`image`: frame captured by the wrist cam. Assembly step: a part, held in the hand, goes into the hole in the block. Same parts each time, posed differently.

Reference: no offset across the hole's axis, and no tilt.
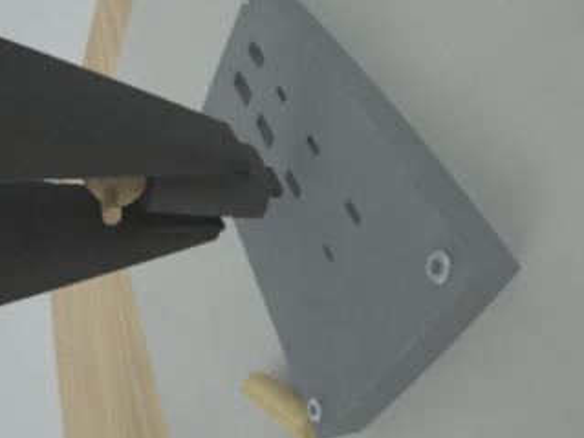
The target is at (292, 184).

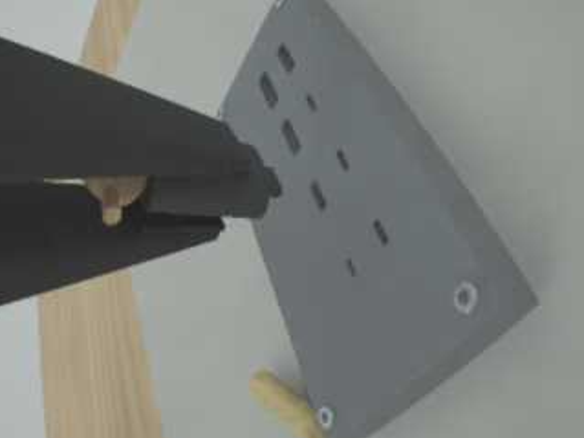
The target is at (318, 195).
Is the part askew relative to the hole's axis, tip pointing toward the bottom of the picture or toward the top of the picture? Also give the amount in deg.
up, 3 deg
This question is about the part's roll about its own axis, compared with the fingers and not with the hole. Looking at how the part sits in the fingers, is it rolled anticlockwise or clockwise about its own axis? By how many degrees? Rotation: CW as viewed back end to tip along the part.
0 deg
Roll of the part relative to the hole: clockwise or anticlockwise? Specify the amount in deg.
anticlockwise, 4 deg
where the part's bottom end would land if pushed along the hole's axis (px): (315, 189)
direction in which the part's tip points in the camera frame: [0.89, 0.08, 0.44]

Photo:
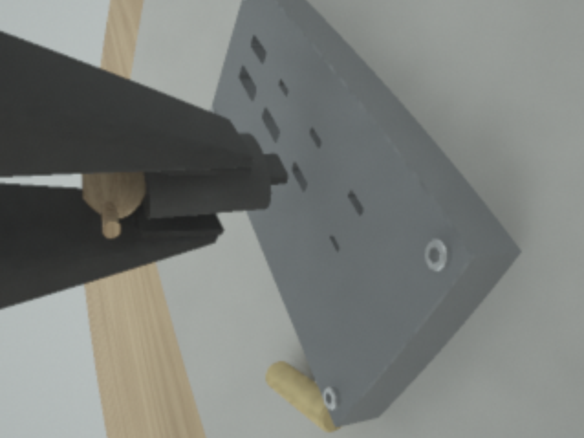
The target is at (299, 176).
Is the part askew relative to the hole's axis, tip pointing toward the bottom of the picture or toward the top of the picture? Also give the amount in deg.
up, 5 deg
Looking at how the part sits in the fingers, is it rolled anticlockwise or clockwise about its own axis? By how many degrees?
0 deg
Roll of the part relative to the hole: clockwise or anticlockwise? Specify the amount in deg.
0 deg
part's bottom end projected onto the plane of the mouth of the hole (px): (306, 169)
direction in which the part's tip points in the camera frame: [0.94, -0.07, 0.33]

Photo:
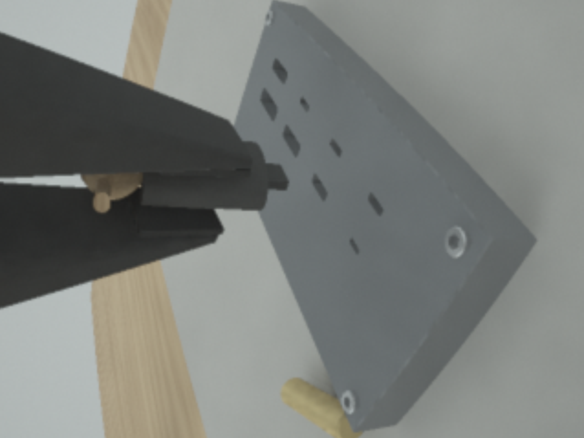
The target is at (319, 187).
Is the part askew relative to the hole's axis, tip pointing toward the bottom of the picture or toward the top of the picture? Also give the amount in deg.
up, 1 deg
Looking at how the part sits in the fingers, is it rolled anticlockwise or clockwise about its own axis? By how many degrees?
anticlockwise, 10 deg
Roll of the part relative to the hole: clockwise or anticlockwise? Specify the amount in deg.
anticlockwise, 6 deg
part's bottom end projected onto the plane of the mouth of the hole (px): (331, 181)
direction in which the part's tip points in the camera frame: [0.97, 0.05, 0.25]
